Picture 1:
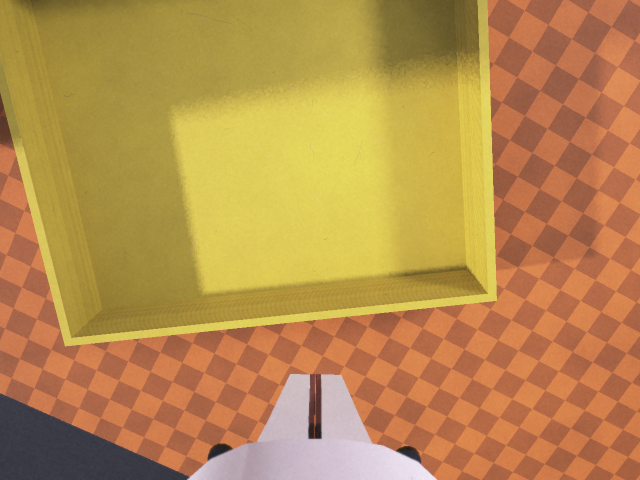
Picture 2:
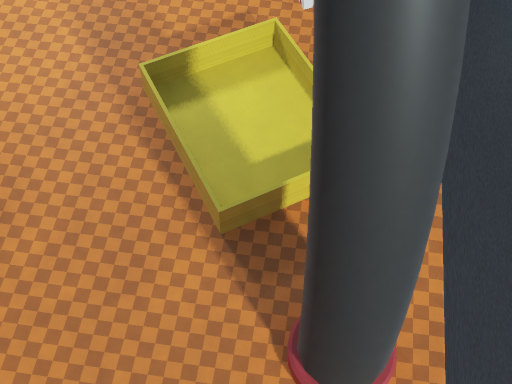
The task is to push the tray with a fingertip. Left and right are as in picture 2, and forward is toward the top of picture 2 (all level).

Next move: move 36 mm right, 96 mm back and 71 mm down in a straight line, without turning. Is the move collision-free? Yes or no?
Yes
